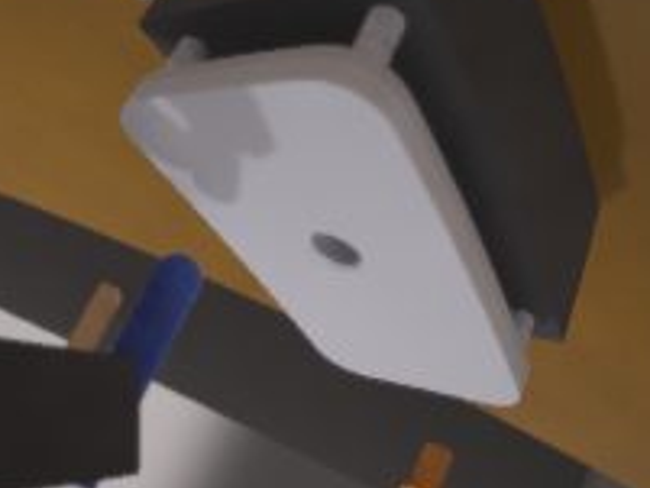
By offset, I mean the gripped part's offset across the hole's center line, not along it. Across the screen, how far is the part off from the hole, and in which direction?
21 mm to the left
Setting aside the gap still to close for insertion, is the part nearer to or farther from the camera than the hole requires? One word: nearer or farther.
farther
